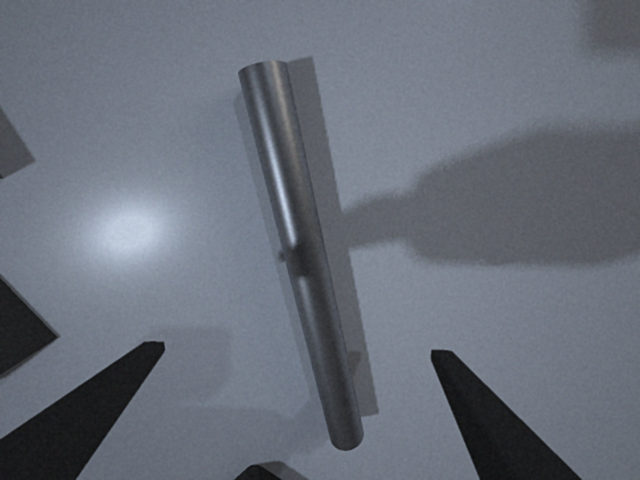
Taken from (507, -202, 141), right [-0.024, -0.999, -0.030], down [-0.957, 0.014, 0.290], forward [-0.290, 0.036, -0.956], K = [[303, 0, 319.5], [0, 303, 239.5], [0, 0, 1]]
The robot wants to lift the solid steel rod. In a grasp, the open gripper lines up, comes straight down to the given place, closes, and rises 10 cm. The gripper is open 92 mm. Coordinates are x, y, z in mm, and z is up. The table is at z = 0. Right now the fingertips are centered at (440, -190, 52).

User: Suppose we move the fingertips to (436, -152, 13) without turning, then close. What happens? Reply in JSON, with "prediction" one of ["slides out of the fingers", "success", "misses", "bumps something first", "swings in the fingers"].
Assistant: {"prediction": "bumps something first"}
